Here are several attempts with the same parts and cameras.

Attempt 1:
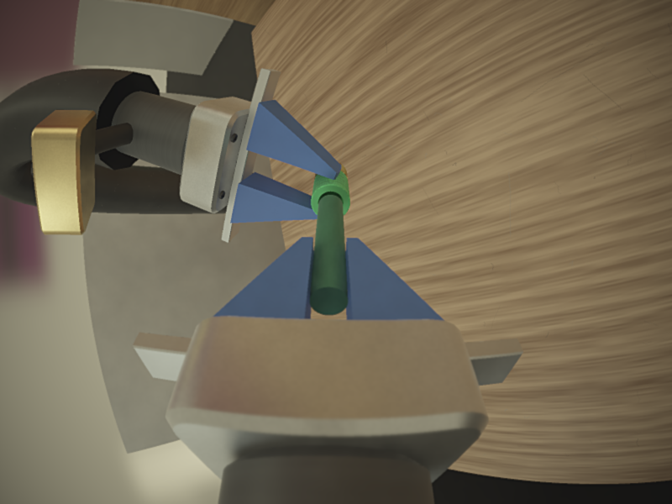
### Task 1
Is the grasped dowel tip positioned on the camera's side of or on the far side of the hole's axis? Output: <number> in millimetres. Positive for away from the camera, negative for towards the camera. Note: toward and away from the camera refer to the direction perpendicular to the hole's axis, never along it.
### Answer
0.3

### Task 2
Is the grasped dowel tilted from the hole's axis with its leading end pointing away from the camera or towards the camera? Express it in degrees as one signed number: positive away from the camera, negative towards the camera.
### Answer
0

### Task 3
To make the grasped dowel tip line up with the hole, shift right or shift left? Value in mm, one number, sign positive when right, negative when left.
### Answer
0.0
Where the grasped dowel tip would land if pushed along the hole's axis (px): (330, 203)
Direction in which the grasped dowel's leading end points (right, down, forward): [0.00, -0.56, 0.83]

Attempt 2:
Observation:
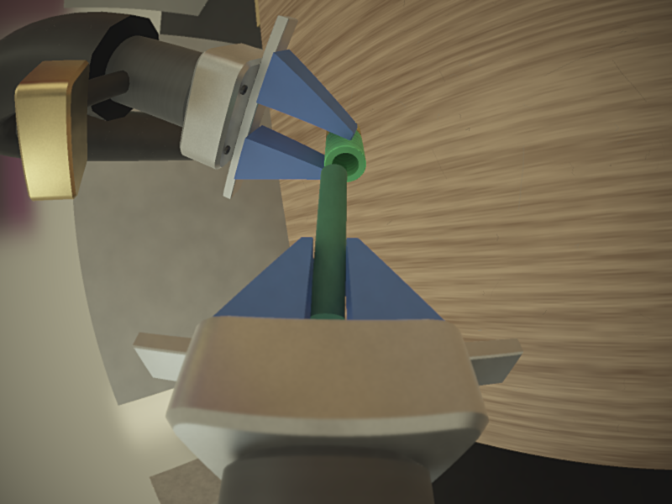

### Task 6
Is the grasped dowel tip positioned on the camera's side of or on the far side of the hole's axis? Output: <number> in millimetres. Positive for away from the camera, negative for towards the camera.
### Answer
1.8

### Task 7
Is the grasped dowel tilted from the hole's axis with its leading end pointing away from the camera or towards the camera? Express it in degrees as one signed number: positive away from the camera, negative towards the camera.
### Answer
-15

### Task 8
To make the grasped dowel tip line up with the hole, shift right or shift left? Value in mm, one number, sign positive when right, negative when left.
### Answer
5.7
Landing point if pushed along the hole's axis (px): (333, 168)
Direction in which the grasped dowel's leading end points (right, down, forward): [0.03, -0.85, 0.52]

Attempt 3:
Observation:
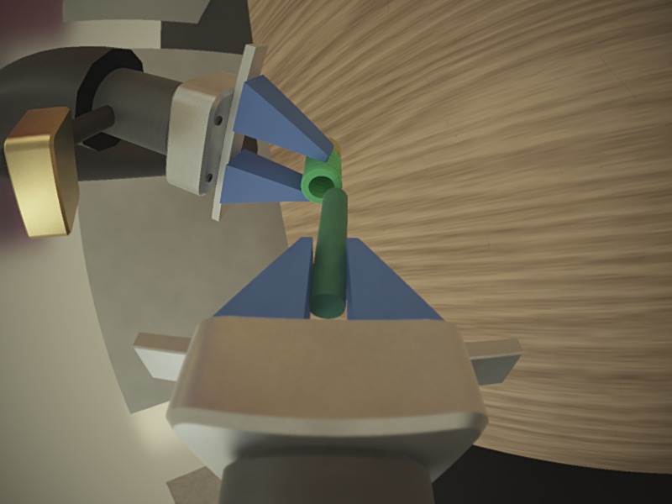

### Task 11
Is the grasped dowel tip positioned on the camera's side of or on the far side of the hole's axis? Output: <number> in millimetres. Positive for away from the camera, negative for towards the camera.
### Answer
5.8

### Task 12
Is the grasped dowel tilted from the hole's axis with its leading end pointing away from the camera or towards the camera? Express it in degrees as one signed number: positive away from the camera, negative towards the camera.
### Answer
4

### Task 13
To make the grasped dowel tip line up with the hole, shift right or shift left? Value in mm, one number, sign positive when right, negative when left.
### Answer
-7.2
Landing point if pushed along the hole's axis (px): (335, 197)
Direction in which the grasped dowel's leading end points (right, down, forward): [0.04, -0.63, 0.77]

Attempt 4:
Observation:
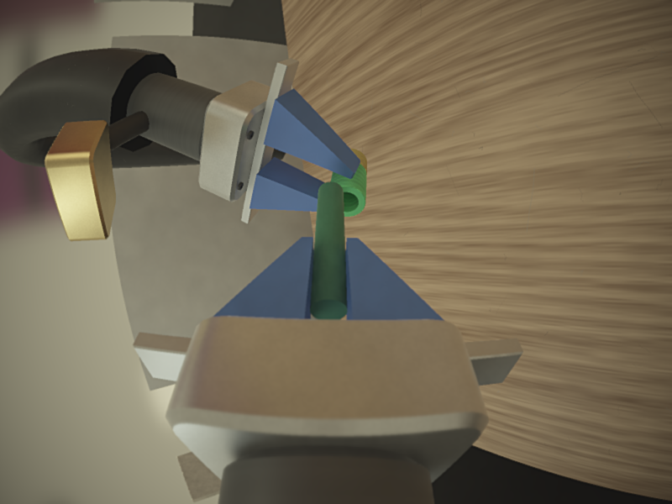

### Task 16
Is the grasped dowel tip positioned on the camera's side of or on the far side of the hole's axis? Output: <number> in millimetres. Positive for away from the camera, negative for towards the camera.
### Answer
-8.3

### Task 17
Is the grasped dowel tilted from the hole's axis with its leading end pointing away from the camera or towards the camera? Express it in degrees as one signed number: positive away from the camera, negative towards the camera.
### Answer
3

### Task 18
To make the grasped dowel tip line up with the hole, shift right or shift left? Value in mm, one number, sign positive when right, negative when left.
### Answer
8.7
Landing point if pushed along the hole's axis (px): (331, 187)
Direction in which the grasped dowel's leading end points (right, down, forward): [0.00, -0.69, 0.72]

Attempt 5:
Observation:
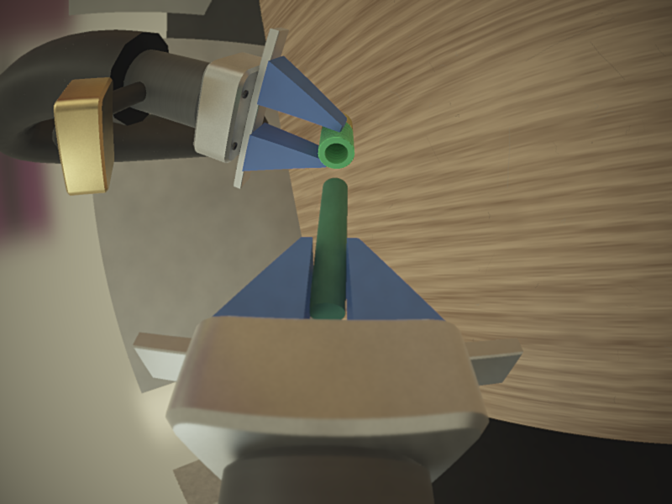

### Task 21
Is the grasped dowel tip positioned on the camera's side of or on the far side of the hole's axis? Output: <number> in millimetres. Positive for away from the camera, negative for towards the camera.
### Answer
4.4

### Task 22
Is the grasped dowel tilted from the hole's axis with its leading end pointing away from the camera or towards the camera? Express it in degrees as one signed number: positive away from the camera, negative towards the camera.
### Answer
-2

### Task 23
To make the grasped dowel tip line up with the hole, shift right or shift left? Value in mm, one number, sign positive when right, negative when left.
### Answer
0.0
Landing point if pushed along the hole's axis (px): (336, 160)
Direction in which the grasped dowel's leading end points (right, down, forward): [0.04, -0.73, 0.68]

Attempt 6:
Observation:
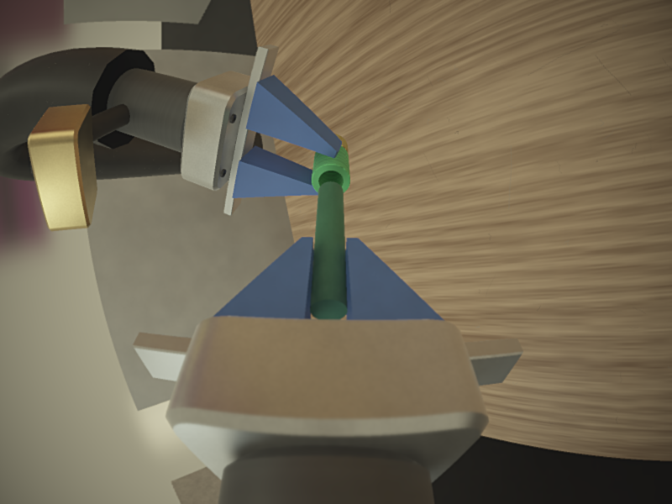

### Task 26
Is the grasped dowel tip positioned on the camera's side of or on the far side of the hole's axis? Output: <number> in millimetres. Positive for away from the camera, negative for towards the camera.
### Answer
0.0

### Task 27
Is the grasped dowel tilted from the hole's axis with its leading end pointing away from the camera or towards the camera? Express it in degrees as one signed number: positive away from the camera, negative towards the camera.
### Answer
0

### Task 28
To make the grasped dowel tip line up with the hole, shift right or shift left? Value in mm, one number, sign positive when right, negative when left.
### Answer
0.0
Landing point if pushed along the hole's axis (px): (331, 181)
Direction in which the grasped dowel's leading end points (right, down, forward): [0.00, -0.69, 0.72]

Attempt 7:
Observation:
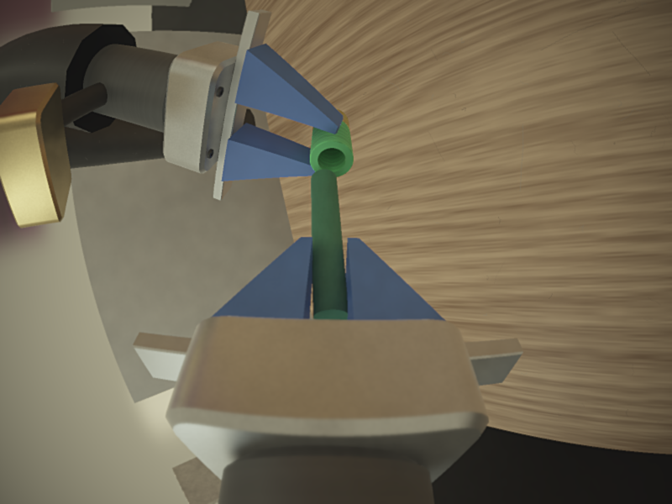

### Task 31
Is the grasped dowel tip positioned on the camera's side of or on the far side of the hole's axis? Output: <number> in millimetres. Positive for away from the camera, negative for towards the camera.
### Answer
10.3

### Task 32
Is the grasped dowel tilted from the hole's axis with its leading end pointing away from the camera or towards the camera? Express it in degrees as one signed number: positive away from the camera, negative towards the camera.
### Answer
-7

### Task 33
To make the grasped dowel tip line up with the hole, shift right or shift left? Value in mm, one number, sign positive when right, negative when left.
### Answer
3.8
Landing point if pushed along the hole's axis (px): (323, 178)
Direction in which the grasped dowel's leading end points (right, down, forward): [-0.06, -0.81, 0.59]

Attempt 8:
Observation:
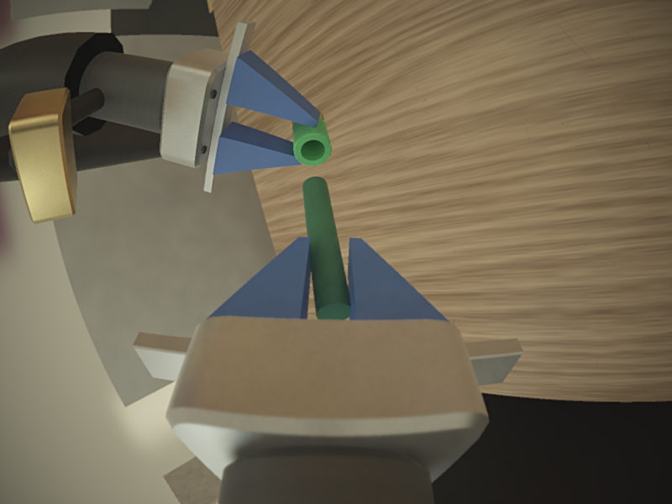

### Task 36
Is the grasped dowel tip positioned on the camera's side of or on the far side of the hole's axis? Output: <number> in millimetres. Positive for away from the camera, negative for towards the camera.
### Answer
6.7

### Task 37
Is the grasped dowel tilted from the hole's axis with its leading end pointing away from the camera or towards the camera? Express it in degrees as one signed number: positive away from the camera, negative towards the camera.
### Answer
0

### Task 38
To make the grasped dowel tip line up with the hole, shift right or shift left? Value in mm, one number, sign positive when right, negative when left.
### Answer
1.9
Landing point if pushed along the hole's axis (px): (311, 161)
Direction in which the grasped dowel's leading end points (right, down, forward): [-0.13, -0.74, 0.66]
